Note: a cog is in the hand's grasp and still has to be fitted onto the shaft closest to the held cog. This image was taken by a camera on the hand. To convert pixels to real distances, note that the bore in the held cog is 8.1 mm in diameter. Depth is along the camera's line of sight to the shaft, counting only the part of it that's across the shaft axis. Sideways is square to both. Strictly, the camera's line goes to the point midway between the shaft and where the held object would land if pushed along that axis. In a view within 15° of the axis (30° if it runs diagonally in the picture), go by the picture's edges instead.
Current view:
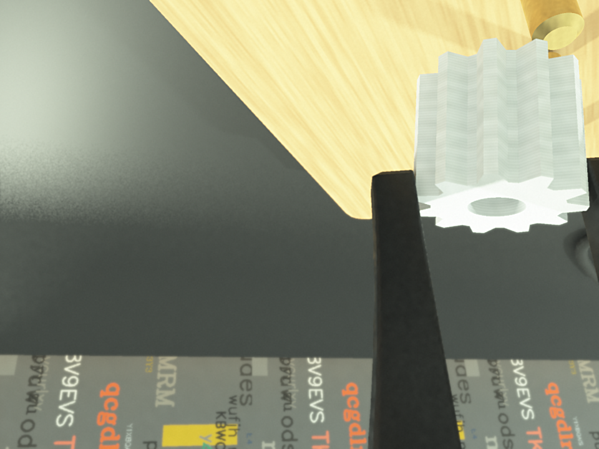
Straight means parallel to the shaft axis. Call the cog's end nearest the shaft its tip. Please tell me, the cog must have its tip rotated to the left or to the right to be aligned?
To the left.
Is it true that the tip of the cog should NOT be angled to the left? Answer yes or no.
no
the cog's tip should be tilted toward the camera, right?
no
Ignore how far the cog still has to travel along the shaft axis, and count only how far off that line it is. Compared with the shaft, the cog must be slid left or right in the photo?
Right
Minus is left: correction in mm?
11 mm
